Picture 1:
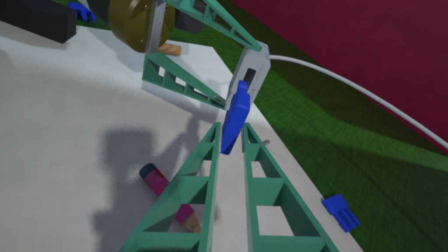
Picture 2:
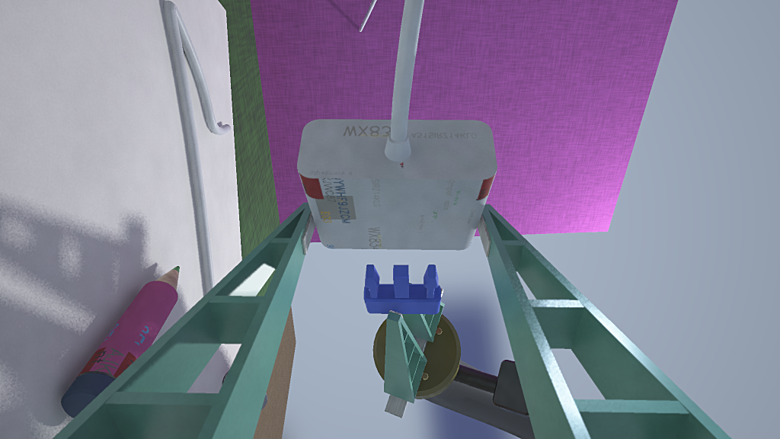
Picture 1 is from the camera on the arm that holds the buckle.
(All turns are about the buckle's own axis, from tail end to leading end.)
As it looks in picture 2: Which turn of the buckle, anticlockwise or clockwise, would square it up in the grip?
Clockwise
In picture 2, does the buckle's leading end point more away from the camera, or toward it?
Toward
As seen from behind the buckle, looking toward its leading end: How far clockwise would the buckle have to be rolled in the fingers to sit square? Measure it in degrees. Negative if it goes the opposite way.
-19
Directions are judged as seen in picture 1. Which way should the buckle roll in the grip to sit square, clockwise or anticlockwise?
Anticlockwise
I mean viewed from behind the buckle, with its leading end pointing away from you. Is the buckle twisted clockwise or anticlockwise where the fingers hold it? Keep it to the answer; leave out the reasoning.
Clockwise
